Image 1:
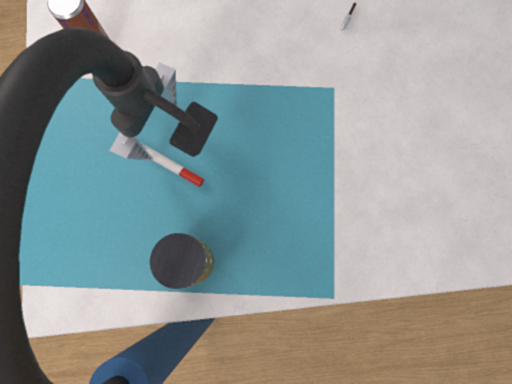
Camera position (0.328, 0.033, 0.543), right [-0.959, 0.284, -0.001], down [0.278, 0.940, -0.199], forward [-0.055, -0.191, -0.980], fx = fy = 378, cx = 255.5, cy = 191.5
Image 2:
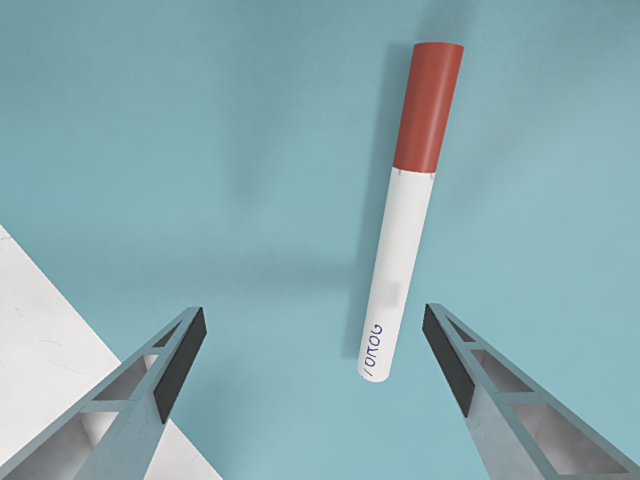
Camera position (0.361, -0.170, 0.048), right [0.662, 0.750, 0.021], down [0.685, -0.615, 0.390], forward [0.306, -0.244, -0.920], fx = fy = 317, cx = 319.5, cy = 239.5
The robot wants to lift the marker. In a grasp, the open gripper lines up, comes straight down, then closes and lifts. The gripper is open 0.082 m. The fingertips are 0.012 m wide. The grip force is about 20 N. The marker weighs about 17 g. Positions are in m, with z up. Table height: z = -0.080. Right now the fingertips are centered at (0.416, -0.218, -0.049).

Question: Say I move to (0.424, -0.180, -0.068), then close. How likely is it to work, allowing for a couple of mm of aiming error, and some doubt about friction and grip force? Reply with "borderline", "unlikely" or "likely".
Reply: borderline

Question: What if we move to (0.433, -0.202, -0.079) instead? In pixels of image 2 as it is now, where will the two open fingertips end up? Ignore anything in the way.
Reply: (277, 282) and (452, 280)
